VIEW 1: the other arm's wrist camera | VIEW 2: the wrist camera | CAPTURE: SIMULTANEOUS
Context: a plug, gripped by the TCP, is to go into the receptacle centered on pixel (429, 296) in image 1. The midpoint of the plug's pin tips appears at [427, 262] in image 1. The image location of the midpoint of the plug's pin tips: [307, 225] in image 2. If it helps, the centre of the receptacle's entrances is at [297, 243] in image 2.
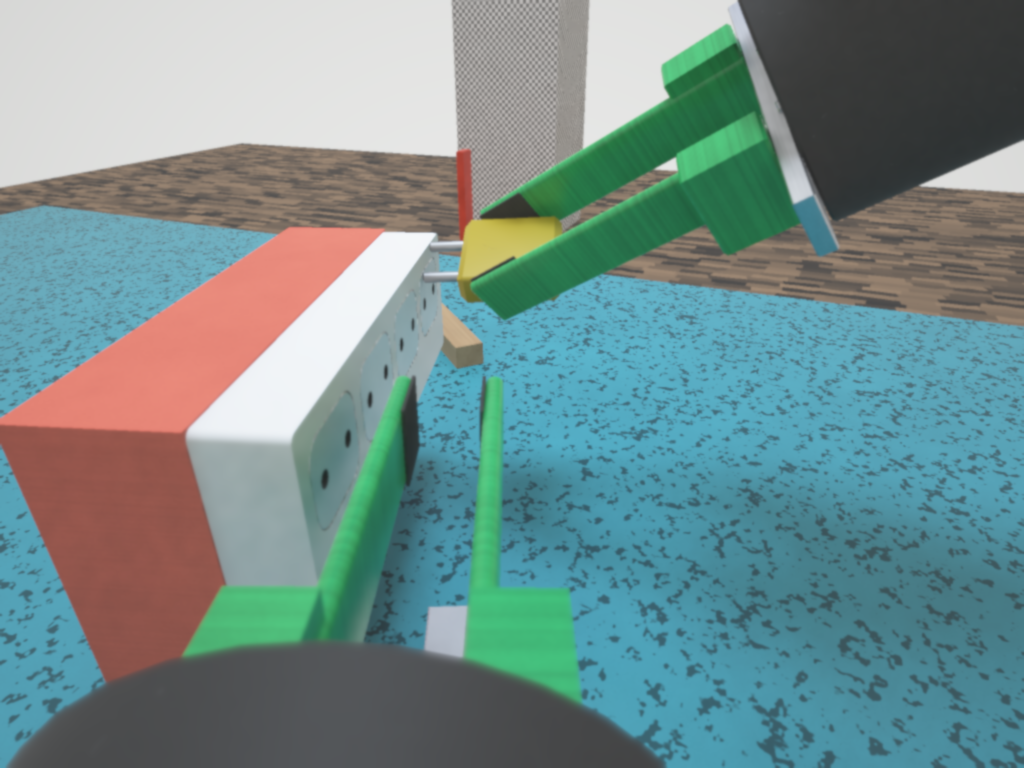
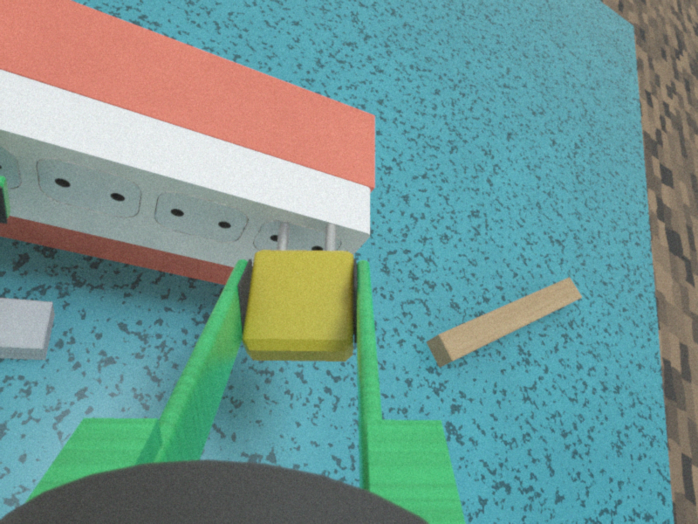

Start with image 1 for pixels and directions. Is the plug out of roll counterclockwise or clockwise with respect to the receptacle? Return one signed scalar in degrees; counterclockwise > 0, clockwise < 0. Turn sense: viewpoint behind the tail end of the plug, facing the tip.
25
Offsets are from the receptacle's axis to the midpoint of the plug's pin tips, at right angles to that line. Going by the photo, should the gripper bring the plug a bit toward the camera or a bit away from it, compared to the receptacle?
A bit away from the camera, 6 mm.
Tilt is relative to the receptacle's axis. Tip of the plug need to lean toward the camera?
Yes
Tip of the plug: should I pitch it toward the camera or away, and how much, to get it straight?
Toward, 2°
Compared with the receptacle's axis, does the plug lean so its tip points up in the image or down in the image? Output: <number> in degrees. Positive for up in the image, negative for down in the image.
-3
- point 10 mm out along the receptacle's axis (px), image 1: [451, 296]
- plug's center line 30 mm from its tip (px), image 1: [497, 259]
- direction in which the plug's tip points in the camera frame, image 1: [-0.99, 0.01, 0.12]
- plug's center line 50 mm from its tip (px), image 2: [299, 337]
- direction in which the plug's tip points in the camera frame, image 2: [0.01, -0.83, 0.56]
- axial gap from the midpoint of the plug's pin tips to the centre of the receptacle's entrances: 0 mm
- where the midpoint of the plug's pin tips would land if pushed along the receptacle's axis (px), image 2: [307, 225]
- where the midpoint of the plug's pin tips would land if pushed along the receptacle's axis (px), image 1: [426, 262]
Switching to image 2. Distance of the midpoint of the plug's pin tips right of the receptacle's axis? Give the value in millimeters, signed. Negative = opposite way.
4
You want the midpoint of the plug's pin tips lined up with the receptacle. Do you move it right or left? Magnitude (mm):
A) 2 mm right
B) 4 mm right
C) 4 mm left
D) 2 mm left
C
